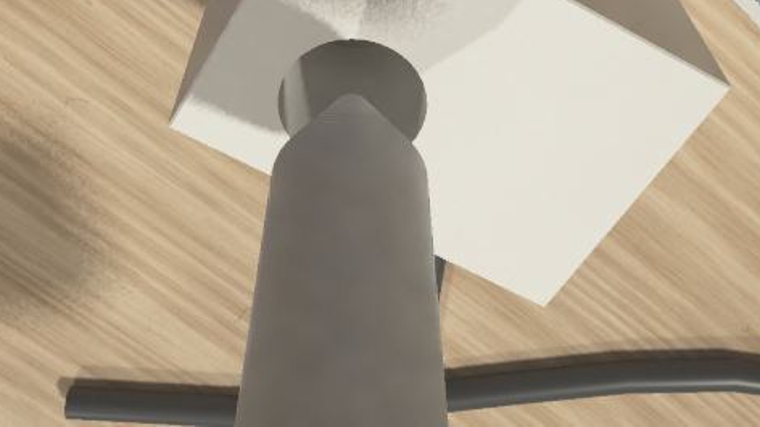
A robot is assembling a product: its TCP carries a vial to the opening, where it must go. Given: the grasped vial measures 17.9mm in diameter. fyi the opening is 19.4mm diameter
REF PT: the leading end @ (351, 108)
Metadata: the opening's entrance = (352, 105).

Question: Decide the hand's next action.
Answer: It's lined up and straight, so push it straight in.
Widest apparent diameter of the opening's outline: 149 px
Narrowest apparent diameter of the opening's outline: 128 px
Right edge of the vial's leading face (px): (369, 109)
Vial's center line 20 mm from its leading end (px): (348, 204)
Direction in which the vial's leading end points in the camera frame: [0.03, -0.42, 0.91]
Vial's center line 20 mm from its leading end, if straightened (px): (348, 204)
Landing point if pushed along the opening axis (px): (351, 102)
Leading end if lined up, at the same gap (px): (352, 111)
